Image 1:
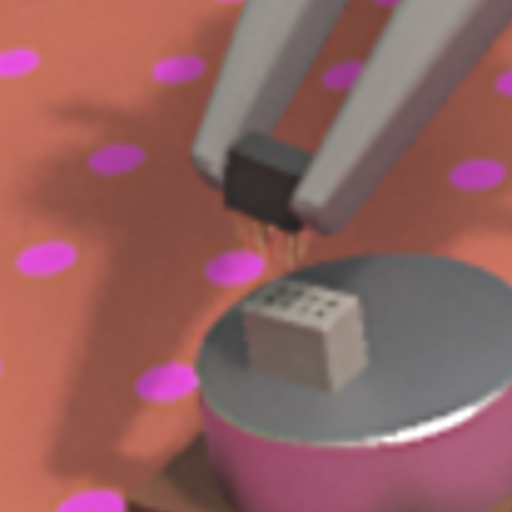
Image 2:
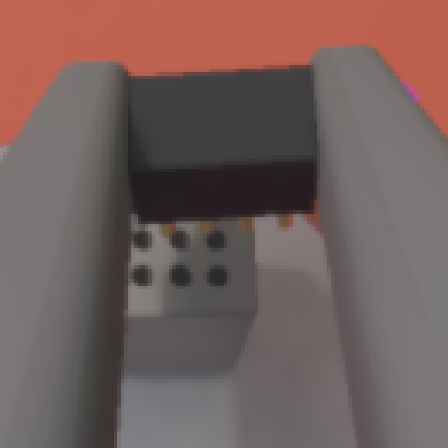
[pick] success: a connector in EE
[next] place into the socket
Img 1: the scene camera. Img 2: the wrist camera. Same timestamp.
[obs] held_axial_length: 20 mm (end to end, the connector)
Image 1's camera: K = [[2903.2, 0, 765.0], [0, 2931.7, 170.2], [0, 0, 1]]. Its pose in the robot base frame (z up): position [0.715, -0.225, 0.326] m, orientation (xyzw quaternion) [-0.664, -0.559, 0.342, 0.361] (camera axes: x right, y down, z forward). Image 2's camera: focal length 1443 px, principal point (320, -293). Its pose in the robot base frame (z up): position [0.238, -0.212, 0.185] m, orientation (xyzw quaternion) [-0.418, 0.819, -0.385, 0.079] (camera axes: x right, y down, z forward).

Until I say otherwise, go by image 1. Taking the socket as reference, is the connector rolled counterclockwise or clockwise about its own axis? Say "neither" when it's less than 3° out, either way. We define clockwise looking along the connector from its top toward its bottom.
neither
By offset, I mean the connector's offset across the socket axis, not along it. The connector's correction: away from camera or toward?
Toward the camera.
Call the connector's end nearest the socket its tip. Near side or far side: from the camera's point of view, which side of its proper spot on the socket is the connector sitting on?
Far side
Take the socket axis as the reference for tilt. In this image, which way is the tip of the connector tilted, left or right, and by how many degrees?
Left, 11 degrees
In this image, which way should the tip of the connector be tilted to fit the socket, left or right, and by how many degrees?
Right, 11 degrees
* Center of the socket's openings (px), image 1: (299, 301)
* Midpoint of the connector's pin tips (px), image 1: (269, 250)
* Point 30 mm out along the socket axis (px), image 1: (276, 152)
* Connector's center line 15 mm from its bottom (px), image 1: (274, 176)
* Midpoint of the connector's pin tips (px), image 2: (225, 206)
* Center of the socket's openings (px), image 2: (162, 256)
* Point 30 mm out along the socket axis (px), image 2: (206, 93)
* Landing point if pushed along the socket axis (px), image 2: (211, 252)
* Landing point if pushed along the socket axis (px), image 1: (276, 297)
